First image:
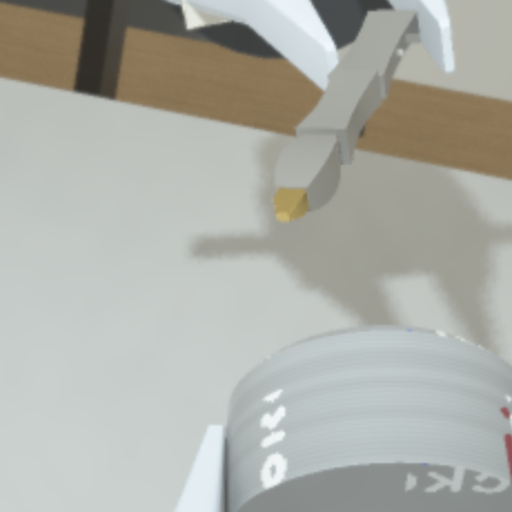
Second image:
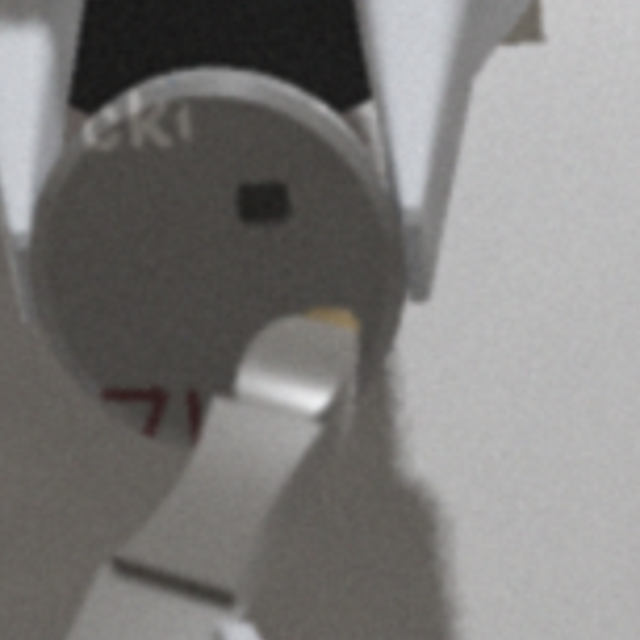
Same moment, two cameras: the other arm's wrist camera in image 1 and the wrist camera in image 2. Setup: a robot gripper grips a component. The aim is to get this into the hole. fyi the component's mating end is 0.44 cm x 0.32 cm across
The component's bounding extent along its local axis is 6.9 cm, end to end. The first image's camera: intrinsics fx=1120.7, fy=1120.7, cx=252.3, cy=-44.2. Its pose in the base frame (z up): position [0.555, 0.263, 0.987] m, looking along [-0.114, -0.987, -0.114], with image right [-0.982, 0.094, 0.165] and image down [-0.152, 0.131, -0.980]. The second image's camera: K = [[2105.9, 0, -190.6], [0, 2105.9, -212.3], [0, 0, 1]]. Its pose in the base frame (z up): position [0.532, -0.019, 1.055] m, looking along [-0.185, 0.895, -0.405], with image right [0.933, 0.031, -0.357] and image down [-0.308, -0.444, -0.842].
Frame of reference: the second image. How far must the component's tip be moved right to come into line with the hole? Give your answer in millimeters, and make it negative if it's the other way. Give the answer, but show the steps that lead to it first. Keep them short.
Tip at (340, 316), hole at (263, 203)
Gap along the axis ≈ 27.3 mm
Pushed straight in, it lands at (333, 269)
Its miss has a component of 68.6 px right
Scale that way ≈ 10.93 px/mm
Offset = 68.6 / 10.93 = 6.3 mm
Final answer: -6.3
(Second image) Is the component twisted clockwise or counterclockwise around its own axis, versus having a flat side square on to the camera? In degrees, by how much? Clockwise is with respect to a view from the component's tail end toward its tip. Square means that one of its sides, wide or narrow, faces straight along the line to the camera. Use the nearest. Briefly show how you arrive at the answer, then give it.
Across its tip, its midline runs from (329, 314) to (351, 319)
Square to the camera, that would run from (330, 310) to (350, 322)
So it's rolled about 22° counterclockwise
Final answer: Counterclockwise, 22 deg
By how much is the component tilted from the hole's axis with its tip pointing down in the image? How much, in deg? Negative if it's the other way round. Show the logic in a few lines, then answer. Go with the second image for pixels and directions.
Tip at (340, 316)
30 mm back along its center line: (223, 523)
If it were straight, that would be at (351, 388)
The difference has a component of 151.6 px down in the image
At about 15.05 px/mm, that's 151.6 / 15.05 = 10.1 mm
Its tail end leans asin(10.1 / 30) = 20° that way, so its tip points up in the image
Final answer: -20
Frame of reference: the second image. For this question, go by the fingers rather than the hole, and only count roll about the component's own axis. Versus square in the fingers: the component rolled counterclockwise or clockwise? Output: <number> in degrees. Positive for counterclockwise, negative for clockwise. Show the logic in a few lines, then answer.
Across its tip, its midline runs from (329, 314) to (351, 319)
Square in the fingers, that would run from (329, 314) to (351, 319)
So it's rolled about 0°
Final answer: 0
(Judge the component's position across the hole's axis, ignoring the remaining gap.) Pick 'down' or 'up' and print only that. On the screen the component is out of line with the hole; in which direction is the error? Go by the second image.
down
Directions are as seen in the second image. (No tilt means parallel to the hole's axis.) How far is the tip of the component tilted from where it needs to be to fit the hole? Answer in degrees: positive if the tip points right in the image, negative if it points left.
+17°
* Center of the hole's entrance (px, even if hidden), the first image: (335, 375)
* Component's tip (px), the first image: (282, 217)
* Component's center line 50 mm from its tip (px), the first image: (370, 63)
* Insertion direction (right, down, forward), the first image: [-0.01, 0.64, -0.77]
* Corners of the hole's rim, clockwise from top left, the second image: (234, 184), (287, 181), (291, 221), (239, 224)
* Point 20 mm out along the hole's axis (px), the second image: (260, 228)
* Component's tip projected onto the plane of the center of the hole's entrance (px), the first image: (285, 404)
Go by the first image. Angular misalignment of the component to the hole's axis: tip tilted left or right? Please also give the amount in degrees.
Left, 18 deg
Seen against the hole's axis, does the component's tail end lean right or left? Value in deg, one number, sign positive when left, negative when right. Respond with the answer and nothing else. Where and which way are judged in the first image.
-18
